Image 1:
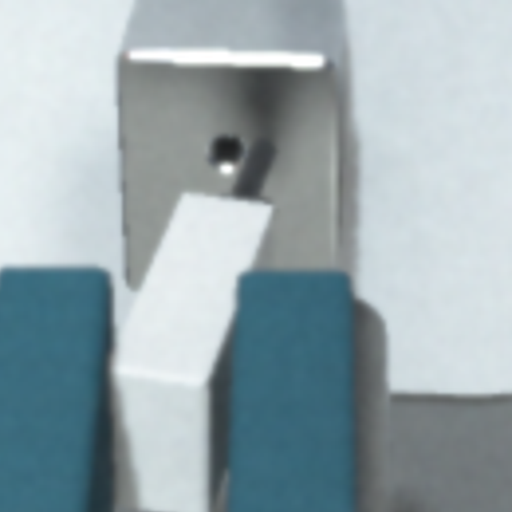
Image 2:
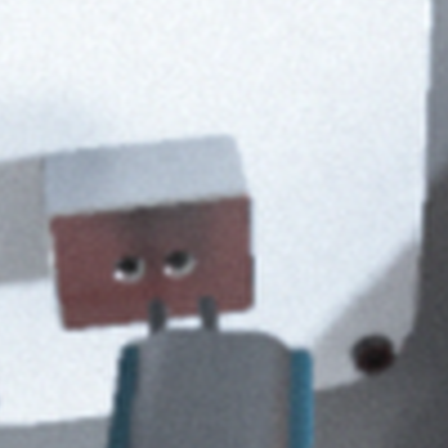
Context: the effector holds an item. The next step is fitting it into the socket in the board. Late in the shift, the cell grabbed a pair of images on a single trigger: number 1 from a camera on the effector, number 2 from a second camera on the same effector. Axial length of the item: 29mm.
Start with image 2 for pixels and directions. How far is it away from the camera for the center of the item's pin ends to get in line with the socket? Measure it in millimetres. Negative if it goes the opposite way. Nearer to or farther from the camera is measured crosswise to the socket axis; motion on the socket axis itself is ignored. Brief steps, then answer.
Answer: Image 2: tip at (181, 304), socket at (153, 265)
Image 1: tip at (263, 179), socket at (227, 182)
Let g be the gap along the axis, d the offset away from image 2's camera, and s the offset to the right in image 2
s ≈ 2.2 mm
In image 2 it looks 4.4 mm out along the axis: 0.61 g + 0.79 d - 0.01 s = 4.4
In image 1 it looks 2.5 mm across the axis (right is positive): 0.97 d - 0.24 s = 2.5
Solving: g = 3.2 mm, d = 3.1 mm
=> -3.1

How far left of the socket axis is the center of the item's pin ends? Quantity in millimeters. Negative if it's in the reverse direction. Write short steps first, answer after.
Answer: Tip at (181, 304), socket at (153, 265)
Gap along the axis ≈ 3.2 mm
Pushed straight in, it lands at (178, 285)
Its miss has a component of 20.9 px right
Scale that way ≈ 9.73 px/mm
Offset = 20.9 / 9.73 = 2.1 mm
=> -2.1

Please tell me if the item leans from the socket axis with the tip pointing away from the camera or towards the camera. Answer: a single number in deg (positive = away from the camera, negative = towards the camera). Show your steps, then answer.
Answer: If it were straight, the item would be seen about 39° from end-on
It's seen about 31° from end-on
Its tail end leans 39 - 31 = 8° towards the camera, so its tip points away from the camera
=> 8

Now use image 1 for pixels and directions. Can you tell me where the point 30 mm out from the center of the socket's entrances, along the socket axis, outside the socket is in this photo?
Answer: (178, 446)

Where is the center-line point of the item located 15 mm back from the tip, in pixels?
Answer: (212, 309)

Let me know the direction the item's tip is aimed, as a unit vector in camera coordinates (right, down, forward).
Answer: [0.20, -0.49, 0.85]

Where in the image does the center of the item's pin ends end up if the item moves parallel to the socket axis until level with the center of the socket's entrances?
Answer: (267, 155)

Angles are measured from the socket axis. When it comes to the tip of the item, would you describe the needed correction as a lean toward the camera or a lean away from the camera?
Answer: Away
